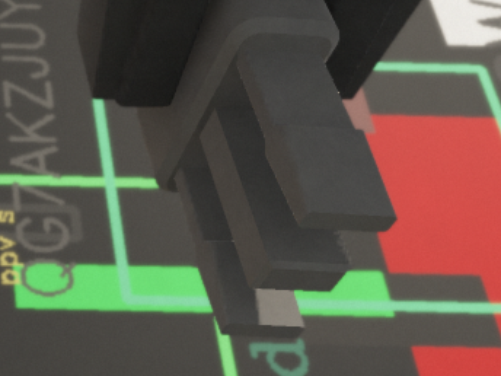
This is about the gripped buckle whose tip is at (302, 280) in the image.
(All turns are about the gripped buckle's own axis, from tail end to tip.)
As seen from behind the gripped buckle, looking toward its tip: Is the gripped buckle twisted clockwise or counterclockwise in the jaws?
Counterclockwise
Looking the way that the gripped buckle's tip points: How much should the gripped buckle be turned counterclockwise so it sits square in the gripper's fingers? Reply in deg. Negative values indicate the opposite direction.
-5
